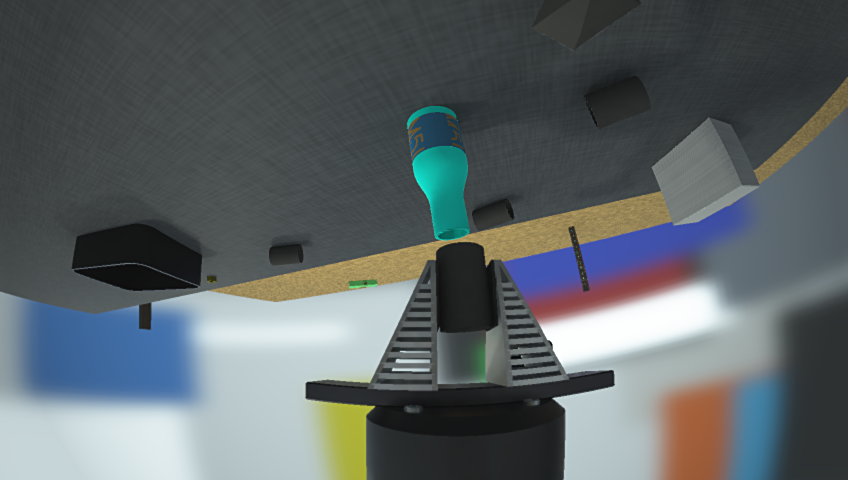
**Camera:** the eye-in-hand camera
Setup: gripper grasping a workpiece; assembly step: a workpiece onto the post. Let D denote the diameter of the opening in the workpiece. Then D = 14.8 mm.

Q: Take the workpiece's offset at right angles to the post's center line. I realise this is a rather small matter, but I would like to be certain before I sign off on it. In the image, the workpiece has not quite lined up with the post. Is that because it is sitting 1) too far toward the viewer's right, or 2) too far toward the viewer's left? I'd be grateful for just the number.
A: 1
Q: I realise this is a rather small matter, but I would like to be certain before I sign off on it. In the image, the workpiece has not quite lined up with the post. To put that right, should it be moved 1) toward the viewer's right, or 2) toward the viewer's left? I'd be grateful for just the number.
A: 2
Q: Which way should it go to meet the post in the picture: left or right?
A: Left
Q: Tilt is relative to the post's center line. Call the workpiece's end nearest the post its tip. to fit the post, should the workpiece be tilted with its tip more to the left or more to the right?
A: left
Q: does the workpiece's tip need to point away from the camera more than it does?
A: no
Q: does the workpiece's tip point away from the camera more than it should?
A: yes
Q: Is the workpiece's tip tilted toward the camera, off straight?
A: No.
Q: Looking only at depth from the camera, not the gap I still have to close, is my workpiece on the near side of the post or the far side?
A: It's on the near side.
